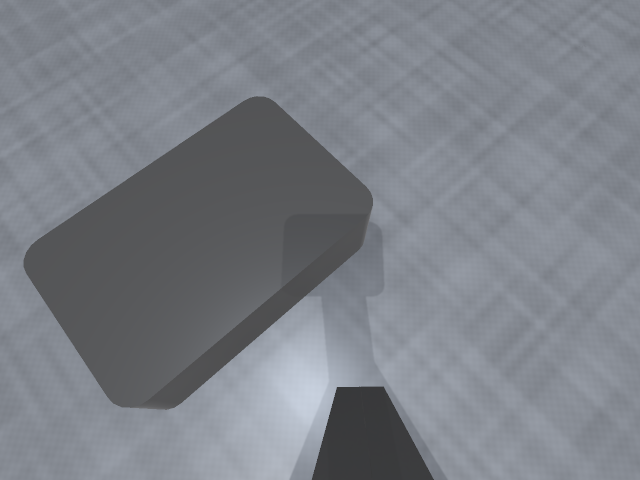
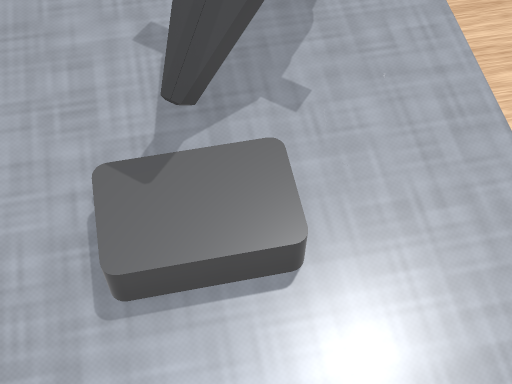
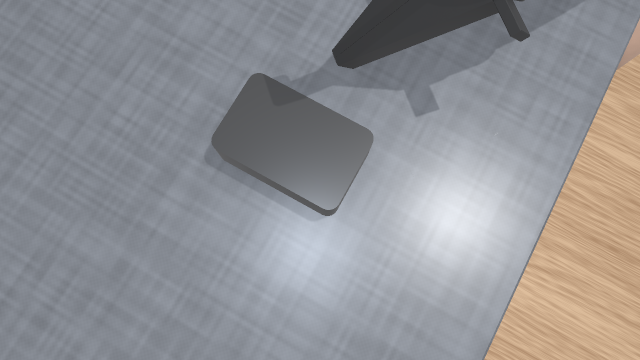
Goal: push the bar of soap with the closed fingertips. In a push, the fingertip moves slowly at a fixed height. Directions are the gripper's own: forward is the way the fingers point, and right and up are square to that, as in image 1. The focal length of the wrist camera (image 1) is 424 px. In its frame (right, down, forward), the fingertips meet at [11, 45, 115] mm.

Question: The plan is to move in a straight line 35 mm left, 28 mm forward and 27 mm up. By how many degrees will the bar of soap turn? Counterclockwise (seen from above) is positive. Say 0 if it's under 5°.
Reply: 0

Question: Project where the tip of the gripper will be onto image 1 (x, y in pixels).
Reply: [239, 272]
